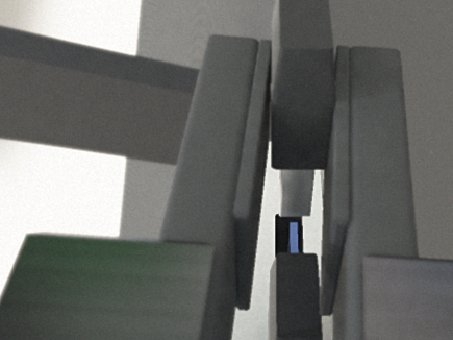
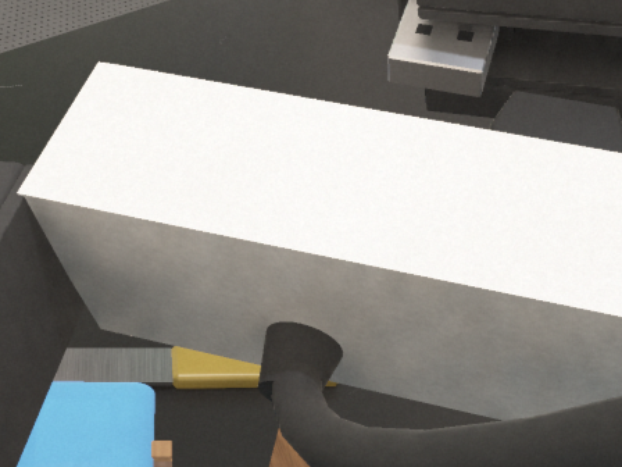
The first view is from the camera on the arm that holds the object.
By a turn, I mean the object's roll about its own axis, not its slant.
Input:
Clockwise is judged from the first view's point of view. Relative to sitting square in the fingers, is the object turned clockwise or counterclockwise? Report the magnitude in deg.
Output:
counterclockwise, 5°
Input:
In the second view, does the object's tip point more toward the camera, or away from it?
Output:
toward
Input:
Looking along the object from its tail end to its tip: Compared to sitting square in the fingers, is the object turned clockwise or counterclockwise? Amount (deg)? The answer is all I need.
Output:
counterclockwise, 5°
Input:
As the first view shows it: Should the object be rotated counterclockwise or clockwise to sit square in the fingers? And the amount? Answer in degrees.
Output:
clockwise, 5°
